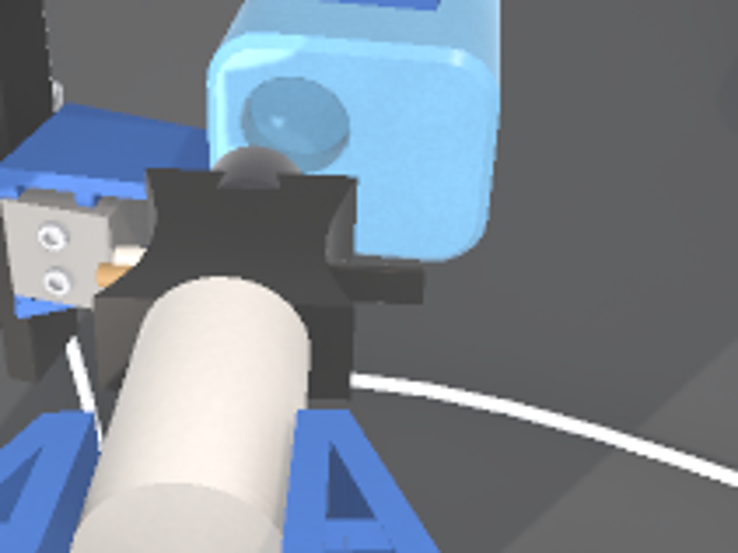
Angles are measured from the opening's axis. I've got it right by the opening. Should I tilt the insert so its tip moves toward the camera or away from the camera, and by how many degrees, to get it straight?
Tip toward the camera, 4.4°

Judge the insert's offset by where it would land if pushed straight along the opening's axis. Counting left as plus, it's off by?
2 mm

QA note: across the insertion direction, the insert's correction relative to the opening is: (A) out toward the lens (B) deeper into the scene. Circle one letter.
A

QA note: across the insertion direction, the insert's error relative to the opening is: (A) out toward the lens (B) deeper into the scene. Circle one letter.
B

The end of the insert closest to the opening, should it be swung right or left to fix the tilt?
It should be swung right.

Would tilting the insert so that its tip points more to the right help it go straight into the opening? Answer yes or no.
yes

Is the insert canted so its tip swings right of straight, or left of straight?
Left
